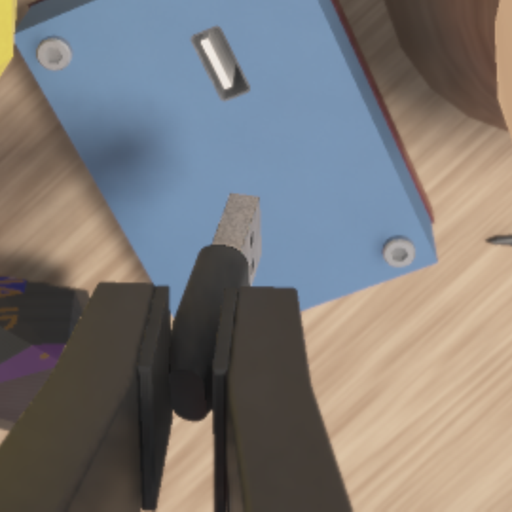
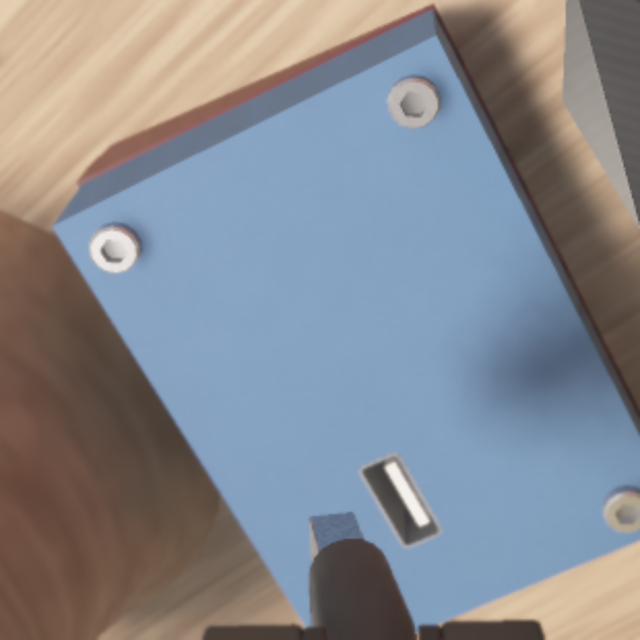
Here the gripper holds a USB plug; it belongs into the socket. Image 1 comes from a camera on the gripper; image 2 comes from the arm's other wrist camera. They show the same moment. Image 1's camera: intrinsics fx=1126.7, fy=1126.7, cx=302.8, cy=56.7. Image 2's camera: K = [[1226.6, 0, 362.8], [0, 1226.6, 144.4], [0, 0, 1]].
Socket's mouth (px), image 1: (220, 64)
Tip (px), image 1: (246, 223)
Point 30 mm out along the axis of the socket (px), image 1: (203, 145)
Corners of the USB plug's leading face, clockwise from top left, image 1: (229, 191), (260, 195), (262, 253), (233, 249)
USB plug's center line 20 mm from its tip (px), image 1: (210, 327)
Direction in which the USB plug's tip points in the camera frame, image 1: [0.20, -0.59, 0.79]
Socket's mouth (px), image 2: (400, 501)
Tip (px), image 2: (334, 573)
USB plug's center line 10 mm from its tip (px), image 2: (348, 617)
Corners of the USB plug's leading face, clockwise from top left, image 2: (308, 515), (354, 510), (360, 629), (315, 635)
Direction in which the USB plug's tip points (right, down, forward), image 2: [-0.15, -0.06, 0.99]
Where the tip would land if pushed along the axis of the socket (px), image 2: (345, 413)
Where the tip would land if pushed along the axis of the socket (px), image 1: (257, 131)
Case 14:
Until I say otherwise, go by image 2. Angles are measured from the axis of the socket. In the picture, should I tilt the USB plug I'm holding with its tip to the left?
No
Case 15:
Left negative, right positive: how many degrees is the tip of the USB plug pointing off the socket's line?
-9°
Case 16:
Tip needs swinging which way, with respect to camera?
Toward the camera.
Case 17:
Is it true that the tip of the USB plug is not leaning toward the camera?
Yes
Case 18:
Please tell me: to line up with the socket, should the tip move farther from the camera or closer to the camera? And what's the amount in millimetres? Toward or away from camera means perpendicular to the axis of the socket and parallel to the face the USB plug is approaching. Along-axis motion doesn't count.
12.1 mm farther
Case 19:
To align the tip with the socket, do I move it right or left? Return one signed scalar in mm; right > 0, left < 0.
7.0
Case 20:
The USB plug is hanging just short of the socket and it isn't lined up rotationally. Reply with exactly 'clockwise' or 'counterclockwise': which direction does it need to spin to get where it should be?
counterclockwise
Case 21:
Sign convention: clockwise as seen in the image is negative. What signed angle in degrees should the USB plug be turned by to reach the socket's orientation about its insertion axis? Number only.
25
